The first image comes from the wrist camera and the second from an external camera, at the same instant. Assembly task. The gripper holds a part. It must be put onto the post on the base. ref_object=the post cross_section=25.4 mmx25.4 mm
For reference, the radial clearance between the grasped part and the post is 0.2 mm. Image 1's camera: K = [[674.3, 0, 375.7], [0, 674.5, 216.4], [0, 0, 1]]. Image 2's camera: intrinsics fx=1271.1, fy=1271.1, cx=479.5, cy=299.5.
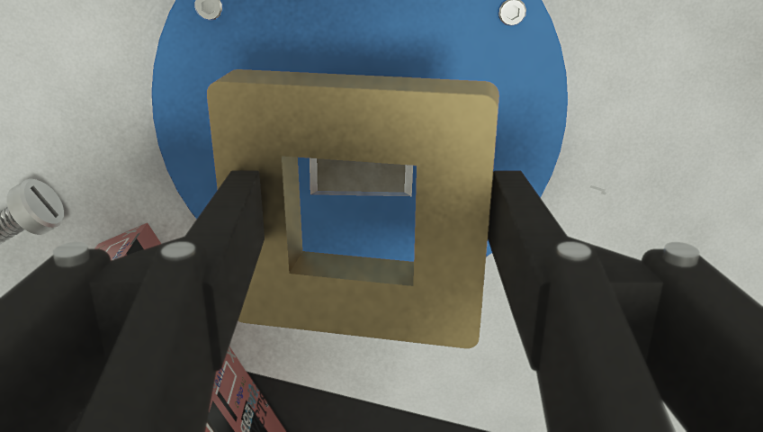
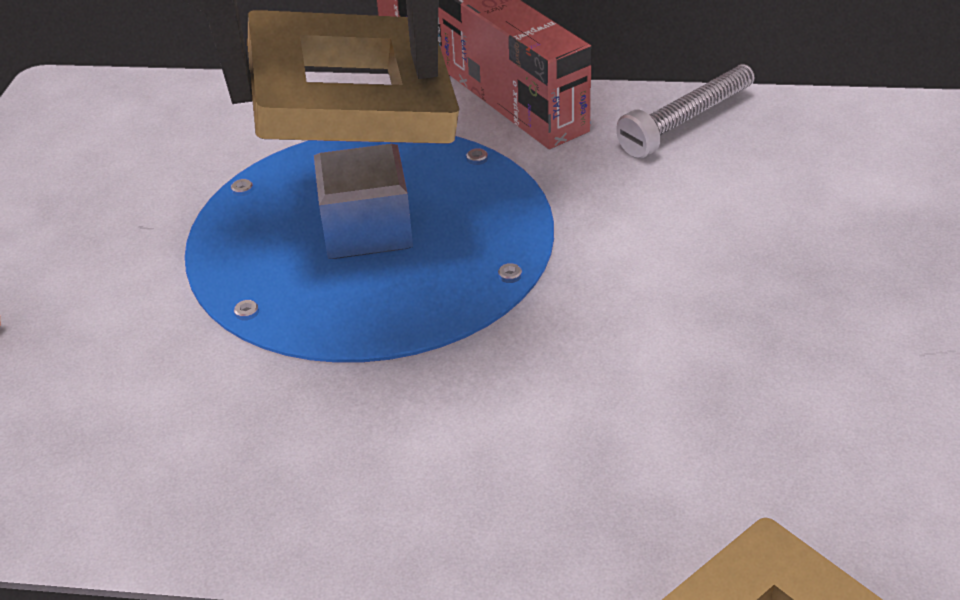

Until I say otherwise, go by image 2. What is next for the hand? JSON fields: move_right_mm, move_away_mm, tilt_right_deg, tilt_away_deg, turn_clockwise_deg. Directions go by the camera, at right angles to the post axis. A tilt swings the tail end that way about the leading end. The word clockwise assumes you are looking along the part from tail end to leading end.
{"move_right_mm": 0.2, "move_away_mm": -2.1, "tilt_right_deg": -11, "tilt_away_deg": -1, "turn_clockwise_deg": 1}
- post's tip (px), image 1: (361, 150)
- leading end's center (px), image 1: (359, 202)
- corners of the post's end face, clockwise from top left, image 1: (315, 106), (407, 107), (404, 192), (317, 190)
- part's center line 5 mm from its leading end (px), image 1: (354, 212)
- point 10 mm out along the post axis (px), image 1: (360, 165)
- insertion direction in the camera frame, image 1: [0.00, -0.43, 0.90]
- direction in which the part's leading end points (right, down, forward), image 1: [0.19, -0.43, 0.88]
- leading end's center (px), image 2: (347, 90)
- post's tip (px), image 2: (358, 168)
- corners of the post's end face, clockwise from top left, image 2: (319, 152), (391, 143), (399, 184), (324, 194)
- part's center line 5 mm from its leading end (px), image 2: (349, 74)
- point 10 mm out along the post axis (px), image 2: (355, 140)
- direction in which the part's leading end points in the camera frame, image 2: [-0.14, 0.77, 0.62]
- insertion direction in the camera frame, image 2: [0.05, 0.75, 0.66]
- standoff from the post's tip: 25 mm
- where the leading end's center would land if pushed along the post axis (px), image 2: (357, 164)
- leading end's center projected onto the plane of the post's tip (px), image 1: (362, 158)
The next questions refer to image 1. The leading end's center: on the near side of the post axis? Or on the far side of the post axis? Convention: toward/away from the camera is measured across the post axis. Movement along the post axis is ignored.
far side
